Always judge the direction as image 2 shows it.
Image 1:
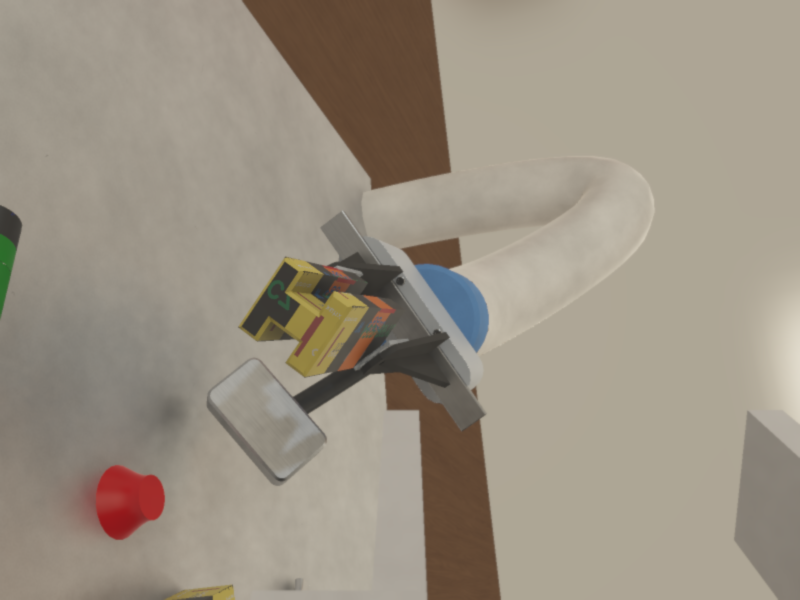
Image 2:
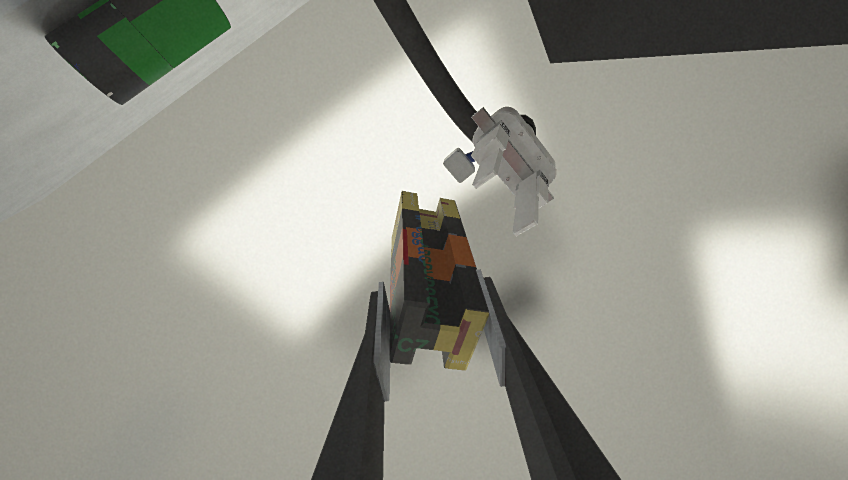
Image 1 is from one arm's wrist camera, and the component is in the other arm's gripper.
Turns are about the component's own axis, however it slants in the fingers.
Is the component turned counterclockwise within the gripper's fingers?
No

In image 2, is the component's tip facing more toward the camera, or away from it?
Away

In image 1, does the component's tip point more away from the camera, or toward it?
Toward
